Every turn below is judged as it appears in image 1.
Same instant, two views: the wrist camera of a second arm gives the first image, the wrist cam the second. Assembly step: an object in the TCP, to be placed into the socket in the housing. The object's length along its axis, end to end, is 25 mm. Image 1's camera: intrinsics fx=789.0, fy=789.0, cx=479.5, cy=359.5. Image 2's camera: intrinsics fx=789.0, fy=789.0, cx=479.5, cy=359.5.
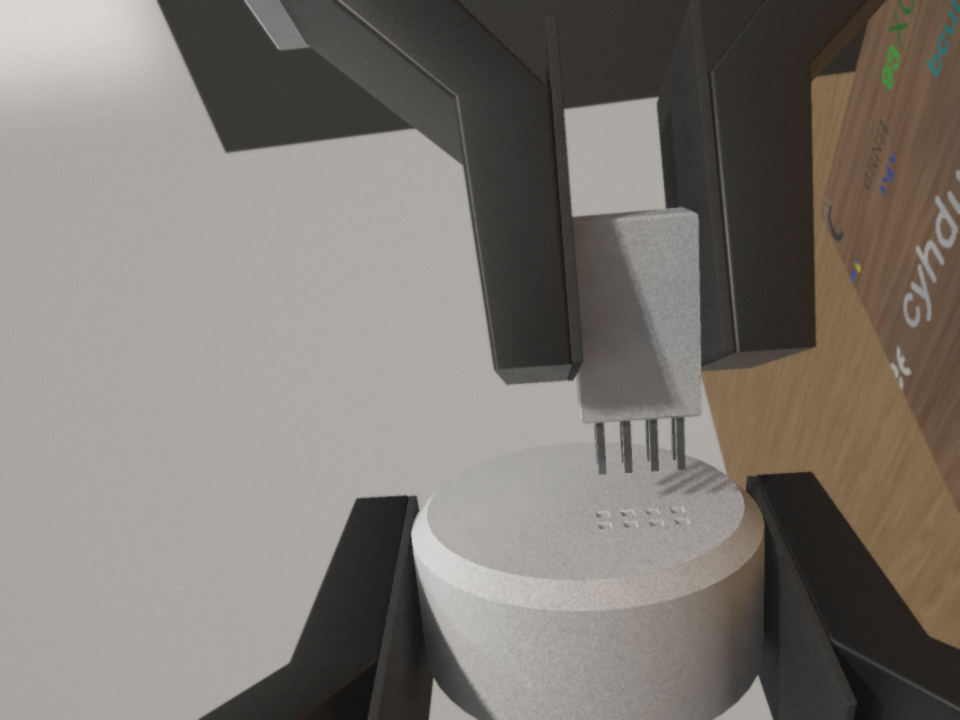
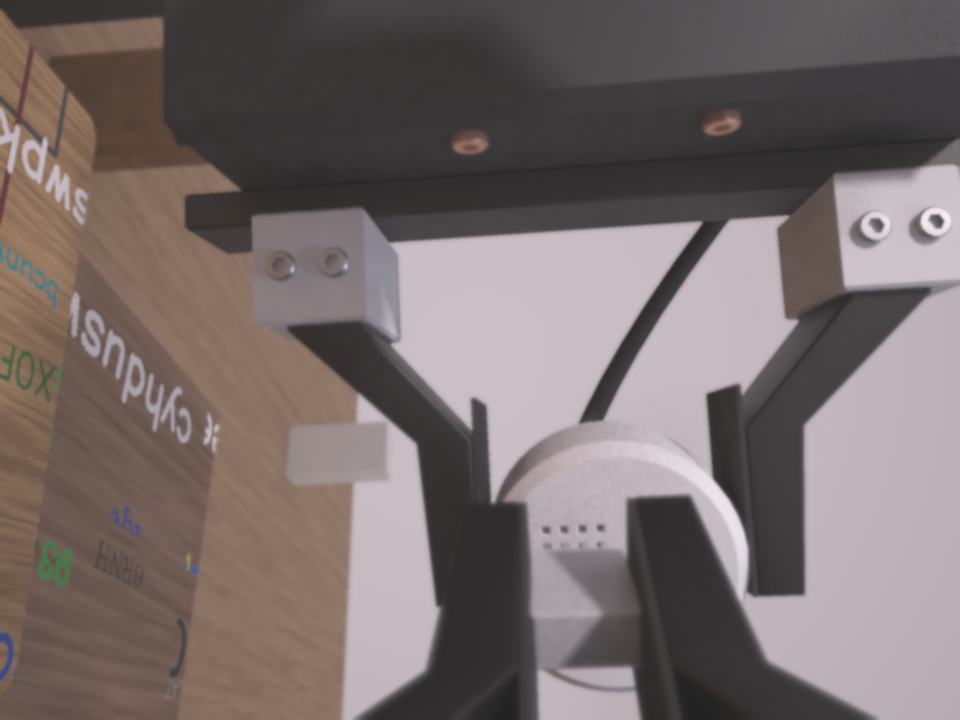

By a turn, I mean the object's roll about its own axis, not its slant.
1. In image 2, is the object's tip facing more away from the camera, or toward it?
away
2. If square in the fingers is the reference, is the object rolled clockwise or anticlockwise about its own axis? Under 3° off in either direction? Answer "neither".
neither
